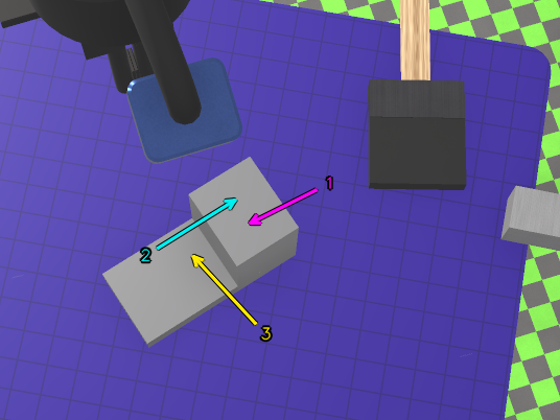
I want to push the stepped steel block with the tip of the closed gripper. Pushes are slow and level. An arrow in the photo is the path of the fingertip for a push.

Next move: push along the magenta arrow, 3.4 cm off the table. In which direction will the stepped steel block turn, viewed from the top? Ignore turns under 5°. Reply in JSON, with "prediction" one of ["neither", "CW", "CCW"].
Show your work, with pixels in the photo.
The push goes from (316, 190) to (250, 222).
In the photo, it goes mostly left.
The center of mass is at (225, 239).
The push's line passes through the center of mass.
Pushing left, through the center of mass, slides it with almost no turn.
Answer: {"prediction": "neither"}
